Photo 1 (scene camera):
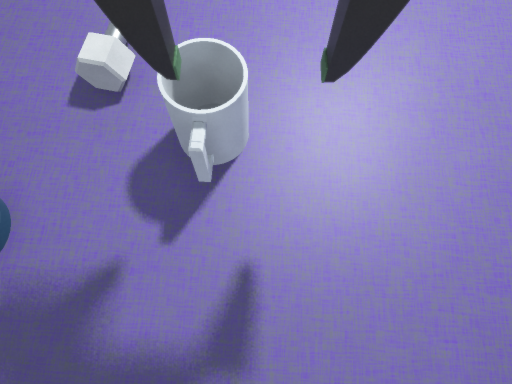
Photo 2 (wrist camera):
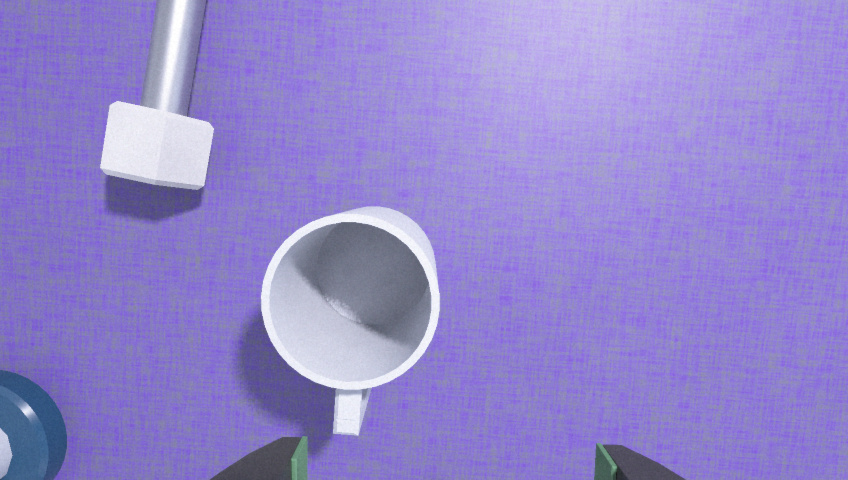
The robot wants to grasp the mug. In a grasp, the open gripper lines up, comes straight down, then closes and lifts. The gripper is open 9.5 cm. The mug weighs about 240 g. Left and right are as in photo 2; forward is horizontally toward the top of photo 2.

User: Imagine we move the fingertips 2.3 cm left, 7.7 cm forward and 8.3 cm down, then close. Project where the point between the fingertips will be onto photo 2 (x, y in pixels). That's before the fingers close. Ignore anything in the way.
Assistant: (395, 218)

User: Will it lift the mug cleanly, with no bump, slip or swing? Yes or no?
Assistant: No
